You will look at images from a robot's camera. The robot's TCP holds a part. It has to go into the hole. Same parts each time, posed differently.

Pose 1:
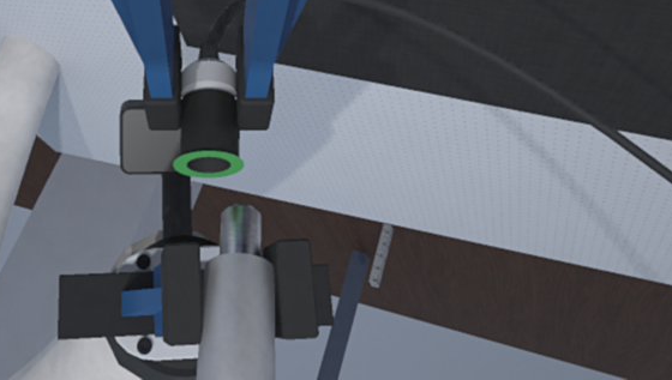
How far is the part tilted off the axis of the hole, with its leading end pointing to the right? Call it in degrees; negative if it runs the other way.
3.2
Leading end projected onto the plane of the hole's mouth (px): (240, 183)
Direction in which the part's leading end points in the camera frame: [0.06, -0.75, 0.66]

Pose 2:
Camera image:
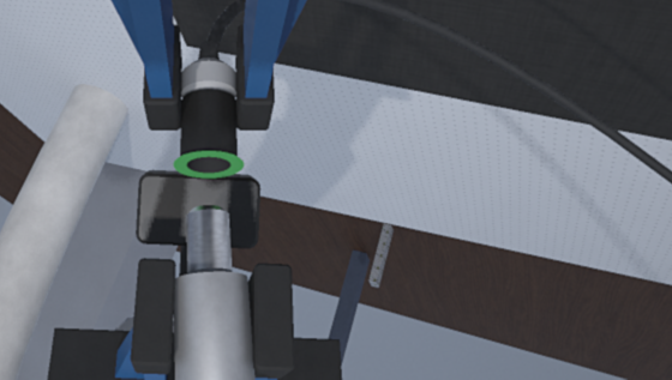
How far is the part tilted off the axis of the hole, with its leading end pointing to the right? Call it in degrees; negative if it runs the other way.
-2.7
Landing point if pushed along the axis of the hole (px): (207, 165)
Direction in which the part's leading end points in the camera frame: [-0.05, -0.89, 0.45]

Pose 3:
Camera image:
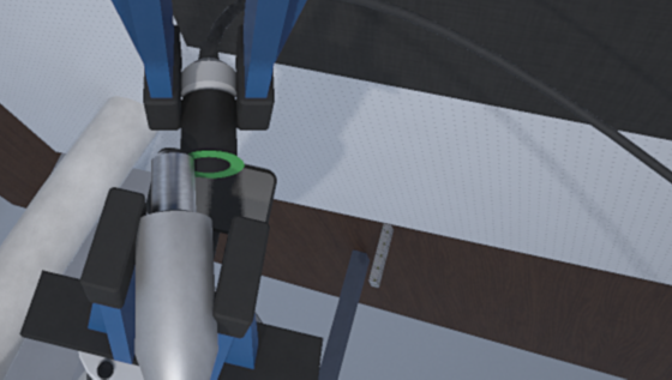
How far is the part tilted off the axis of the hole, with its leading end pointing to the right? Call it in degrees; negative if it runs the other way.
-2.7
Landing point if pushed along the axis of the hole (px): (172, 153)
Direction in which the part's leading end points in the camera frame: [-0.05, -0.88, 0.47]
